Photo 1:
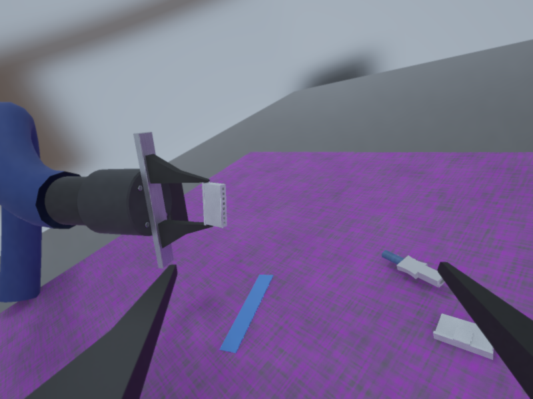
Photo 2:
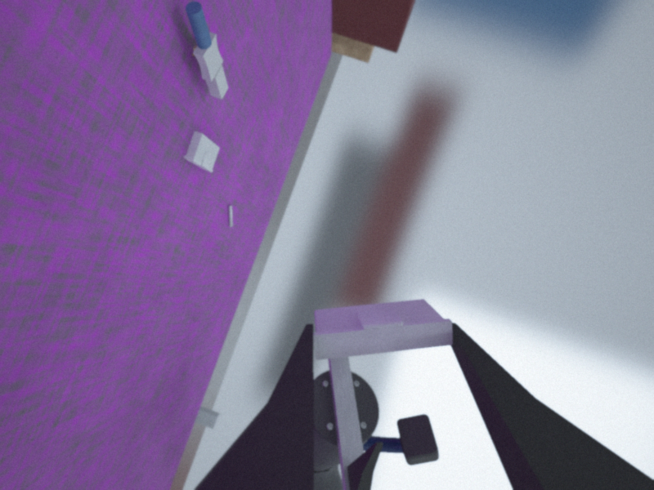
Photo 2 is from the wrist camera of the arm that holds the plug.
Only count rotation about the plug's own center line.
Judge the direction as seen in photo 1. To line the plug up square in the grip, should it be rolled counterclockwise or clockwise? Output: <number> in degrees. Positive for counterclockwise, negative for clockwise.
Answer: 5
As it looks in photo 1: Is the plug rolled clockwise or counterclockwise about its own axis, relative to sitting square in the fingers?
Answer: Clockwise
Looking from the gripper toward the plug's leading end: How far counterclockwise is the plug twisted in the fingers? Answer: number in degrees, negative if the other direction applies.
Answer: 5
